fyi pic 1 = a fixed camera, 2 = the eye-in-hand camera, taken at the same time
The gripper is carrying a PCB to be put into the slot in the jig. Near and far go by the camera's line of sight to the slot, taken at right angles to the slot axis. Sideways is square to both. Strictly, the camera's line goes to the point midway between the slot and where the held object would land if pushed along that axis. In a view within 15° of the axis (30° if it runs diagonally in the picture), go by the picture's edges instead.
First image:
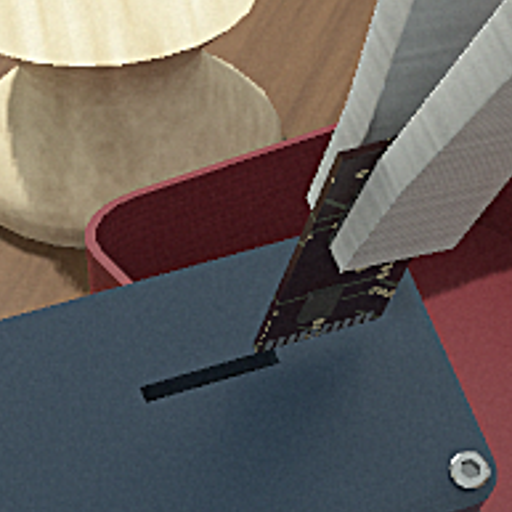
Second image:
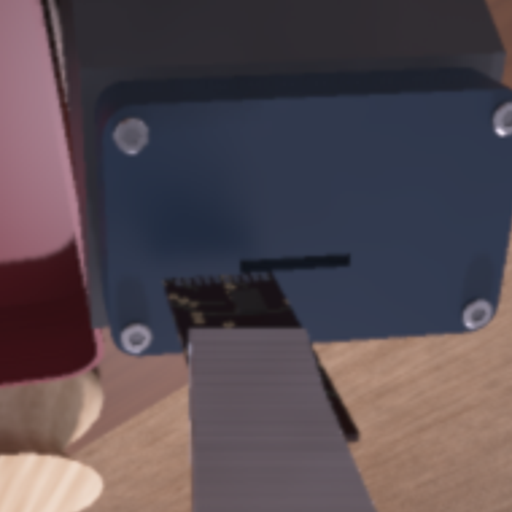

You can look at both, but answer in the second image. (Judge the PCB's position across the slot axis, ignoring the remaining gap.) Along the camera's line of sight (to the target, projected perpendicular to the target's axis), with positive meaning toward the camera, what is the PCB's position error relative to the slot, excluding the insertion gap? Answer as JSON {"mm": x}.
{"mm": 8.9}
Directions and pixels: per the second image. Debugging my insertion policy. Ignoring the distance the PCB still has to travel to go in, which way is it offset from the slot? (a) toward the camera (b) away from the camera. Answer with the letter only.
a
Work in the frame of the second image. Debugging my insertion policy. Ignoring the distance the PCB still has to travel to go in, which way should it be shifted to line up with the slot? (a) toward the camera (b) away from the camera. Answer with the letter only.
b
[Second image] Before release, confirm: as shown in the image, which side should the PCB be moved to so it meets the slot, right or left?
Right
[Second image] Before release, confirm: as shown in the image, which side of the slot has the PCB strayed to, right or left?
Left
